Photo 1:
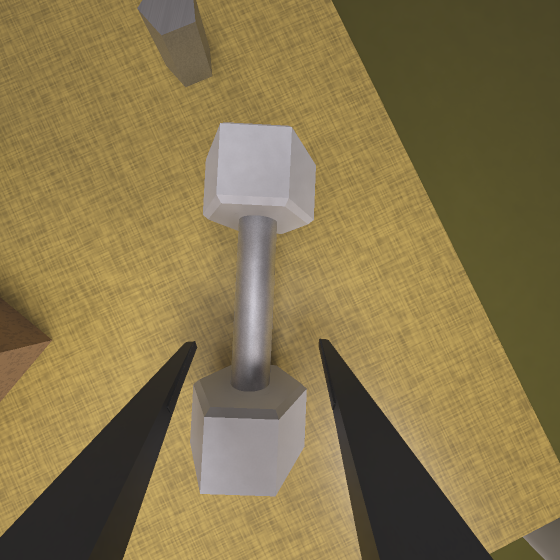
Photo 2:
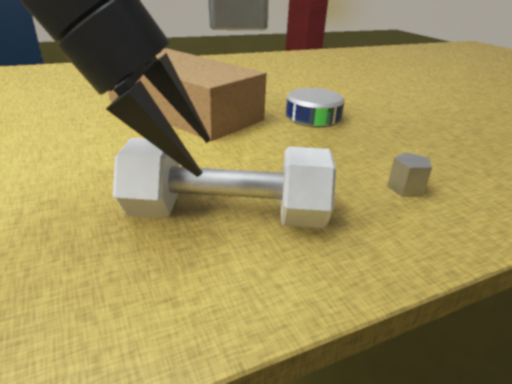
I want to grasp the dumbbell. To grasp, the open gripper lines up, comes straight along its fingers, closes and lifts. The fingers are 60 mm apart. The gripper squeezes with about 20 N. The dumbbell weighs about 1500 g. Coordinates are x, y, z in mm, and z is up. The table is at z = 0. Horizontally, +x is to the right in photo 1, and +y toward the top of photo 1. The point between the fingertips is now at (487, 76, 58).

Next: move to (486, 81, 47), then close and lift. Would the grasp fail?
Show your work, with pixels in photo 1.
Open fingertips: (202, 327) and (312, 326)
Their height above the table: 47 mm
Way in: clear.
Between the pads: nothing. They close 4 mm short of it.
Answer: Yes

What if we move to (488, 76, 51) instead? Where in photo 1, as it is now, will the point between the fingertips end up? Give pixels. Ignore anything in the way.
(261, 339)

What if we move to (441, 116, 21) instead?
(194, 267)
